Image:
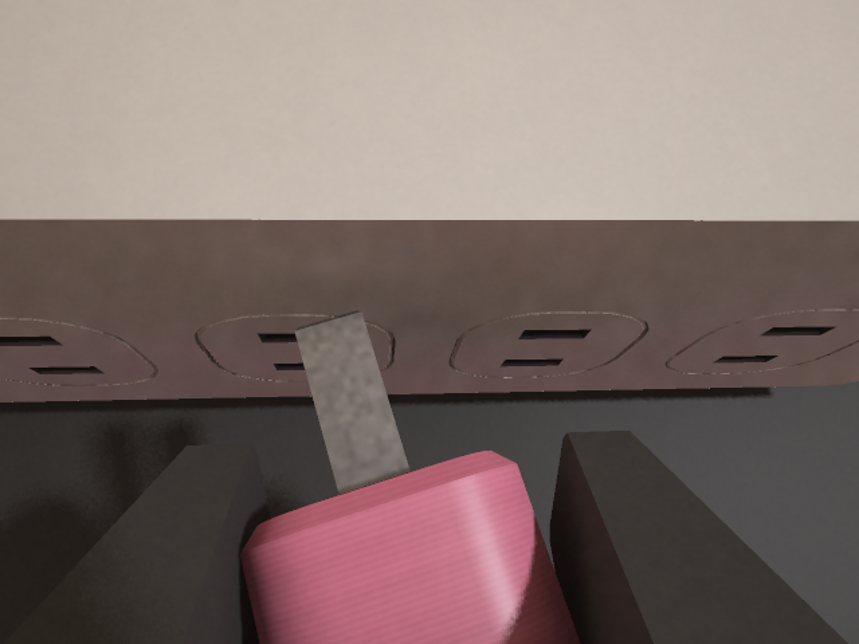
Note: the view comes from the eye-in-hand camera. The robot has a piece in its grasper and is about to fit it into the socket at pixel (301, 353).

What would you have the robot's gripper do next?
Tilt the piece's back end 16° left, pivoting on its tip. Twist it 3° clockwise, as seen from its back end. Shift the piece 3.8 mm left and 17.5 mm to the far side. Then guide it straight in.
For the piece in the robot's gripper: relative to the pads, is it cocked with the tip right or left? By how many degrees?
Left, 16°
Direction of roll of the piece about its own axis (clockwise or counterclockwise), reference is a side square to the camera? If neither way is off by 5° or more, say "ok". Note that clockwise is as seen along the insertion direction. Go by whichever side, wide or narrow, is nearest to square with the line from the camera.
ok
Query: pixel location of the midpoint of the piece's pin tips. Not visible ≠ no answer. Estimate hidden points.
(335,339)
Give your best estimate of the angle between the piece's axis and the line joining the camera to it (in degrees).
73°
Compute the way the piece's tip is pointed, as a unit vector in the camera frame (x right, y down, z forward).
[-0.30, -0.91, 0.28]
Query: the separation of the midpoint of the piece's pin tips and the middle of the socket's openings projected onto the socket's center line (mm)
3.7 mm
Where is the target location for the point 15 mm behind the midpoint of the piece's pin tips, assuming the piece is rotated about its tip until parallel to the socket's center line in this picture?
(334,490)
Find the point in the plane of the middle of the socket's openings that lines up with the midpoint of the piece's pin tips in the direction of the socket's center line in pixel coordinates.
(335,305)
